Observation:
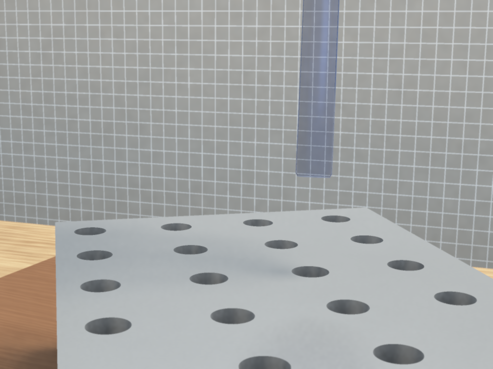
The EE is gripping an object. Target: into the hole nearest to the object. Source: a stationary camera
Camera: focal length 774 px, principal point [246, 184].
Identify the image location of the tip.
[313, 176]
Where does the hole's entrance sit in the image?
[310, 271]
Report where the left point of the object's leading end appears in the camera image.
[297, 176]
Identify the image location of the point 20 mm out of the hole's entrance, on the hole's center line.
[312, 208]
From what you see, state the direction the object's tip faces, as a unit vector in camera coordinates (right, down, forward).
[-0.05, 1.00, -0.02]
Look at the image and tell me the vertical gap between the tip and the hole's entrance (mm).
29.6 mm
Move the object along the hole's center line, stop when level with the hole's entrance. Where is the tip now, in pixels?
[311, 271]
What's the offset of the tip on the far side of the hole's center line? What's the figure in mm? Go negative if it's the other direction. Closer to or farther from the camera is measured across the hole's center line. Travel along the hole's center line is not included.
0.0
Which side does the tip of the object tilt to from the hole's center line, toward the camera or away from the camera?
toward
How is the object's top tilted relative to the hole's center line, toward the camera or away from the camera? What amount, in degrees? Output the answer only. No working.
away, 13°
